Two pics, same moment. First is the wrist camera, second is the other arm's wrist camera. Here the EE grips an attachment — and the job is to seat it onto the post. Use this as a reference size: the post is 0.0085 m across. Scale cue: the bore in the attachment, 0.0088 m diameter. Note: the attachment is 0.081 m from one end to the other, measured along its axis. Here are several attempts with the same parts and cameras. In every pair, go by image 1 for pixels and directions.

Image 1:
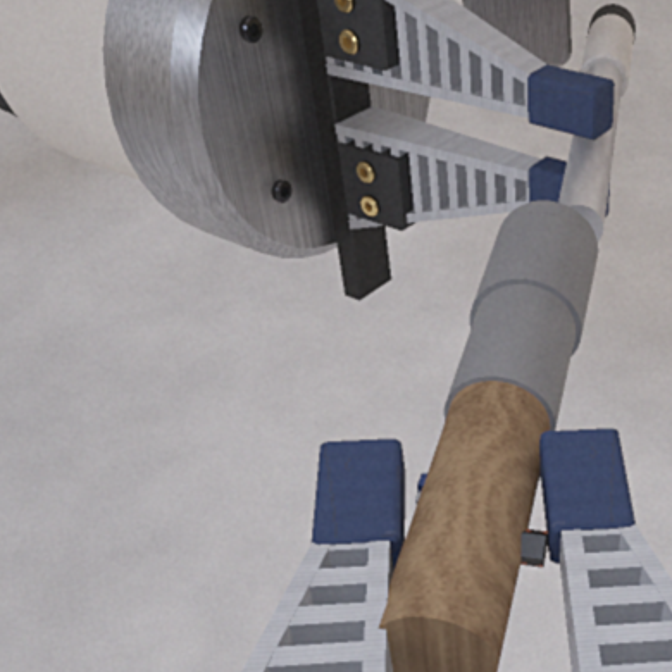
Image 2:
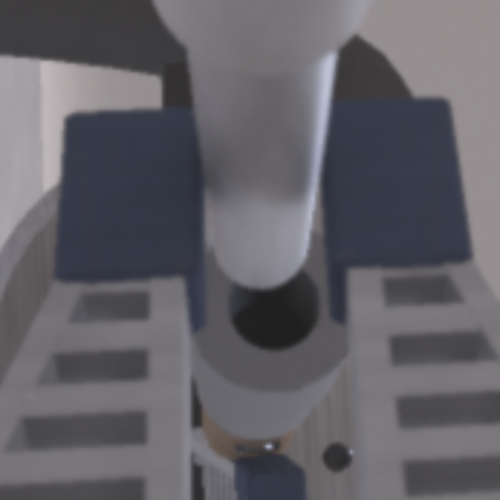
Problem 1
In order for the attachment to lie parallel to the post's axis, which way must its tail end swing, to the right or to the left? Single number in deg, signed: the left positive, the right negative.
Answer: -2

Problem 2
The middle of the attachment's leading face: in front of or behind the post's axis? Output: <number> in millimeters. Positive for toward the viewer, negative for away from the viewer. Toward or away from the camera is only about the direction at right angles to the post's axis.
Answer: 0.4

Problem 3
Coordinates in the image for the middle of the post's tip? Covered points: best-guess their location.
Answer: (578, 227)

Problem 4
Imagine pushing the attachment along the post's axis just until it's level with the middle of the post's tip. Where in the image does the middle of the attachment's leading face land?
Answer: (553, 220)

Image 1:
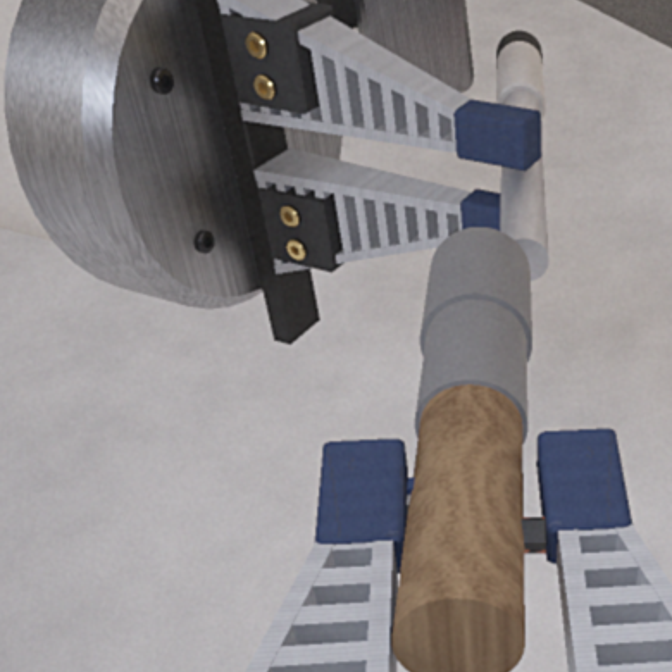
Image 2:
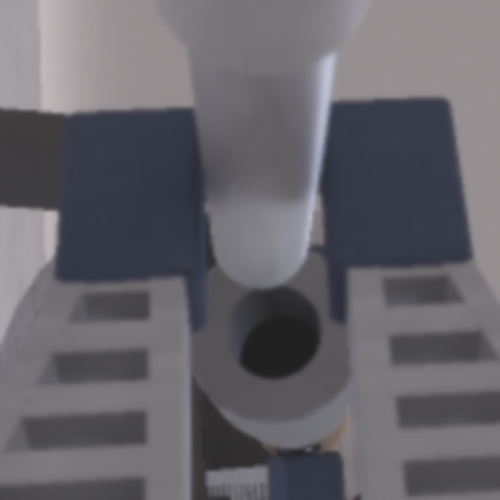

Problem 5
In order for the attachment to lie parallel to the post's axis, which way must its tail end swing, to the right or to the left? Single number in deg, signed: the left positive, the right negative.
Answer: 0

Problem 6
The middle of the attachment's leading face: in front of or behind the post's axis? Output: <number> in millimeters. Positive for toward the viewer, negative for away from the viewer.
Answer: 0.6

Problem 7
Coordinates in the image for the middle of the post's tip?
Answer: (524, 260)

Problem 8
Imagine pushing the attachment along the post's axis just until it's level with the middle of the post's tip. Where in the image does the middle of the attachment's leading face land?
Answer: (481, 256)
